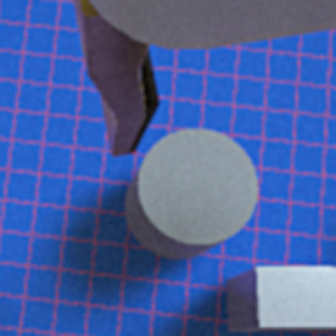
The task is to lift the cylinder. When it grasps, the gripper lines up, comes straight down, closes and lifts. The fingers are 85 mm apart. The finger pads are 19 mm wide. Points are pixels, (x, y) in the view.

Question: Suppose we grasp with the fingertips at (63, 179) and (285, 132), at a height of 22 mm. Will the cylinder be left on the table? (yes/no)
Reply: no
